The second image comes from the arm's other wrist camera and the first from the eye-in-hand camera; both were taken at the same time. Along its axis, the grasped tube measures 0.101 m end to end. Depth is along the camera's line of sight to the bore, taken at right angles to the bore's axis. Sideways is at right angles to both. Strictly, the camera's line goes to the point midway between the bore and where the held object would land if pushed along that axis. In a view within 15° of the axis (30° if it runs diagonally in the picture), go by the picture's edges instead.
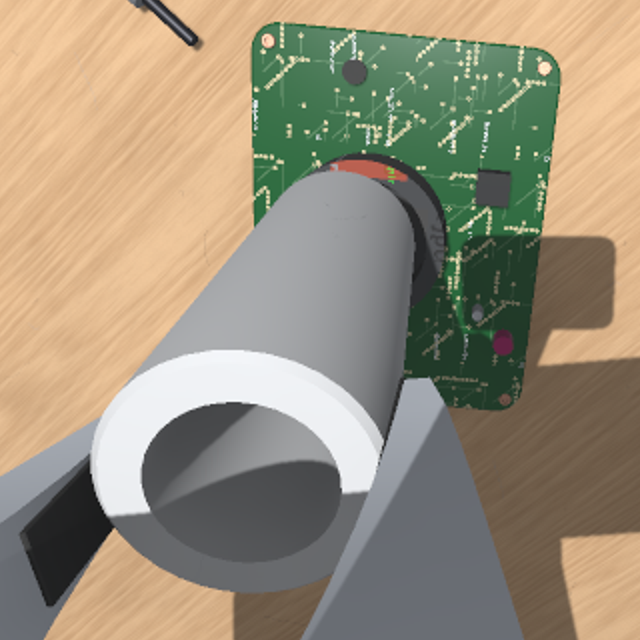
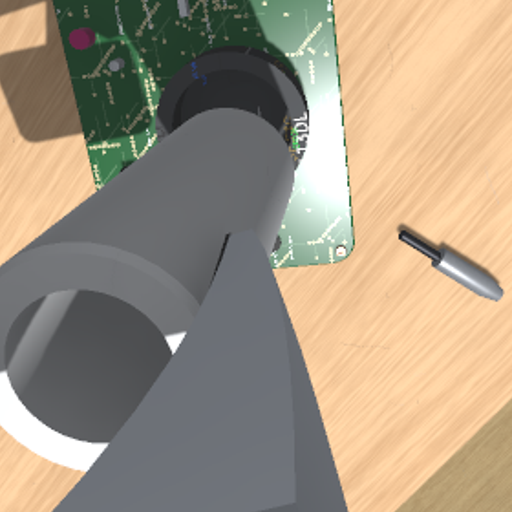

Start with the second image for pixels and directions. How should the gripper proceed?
Tilt the grasped tube's back end 4.7° right, pivoting on its leading end. Shift the grasped tube 5 mm left and 5 mm to the near side. Then push it straight in.
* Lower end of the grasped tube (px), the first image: (341, 243)
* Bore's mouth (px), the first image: (360, 244)
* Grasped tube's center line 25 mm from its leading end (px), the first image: (327, 277)
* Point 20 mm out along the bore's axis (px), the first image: (348, 263)
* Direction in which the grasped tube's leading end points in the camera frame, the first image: [-0.06, -0.39, 0.92]
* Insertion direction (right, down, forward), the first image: [0.00, -0.34, 0.94]
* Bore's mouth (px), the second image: (232, 129)
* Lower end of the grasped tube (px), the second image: (229, 172)
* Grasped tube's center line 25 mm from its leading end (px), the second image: (210, 200)
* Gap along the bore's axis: 25 mm
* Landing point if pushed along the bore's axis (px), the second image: (238, 148)
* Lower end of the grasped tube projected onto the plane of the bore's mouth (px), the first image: (357, 221)
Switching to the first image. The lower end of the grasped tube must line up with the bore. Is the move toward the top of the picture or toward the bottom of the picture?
Down
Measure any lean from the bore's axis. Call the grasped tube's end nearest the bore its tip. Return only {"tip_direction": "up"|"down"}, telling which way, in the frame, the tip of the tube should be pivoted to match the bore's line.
{"tip_direction": "down"}
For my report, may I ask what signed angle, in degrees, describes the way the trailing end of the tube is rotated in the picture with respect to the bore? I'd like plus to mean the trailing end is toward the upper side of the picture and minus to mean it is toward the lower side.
-3.2°
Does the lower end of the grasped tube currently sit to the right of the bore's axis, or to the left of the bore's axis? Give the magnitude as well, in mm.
1 mm left
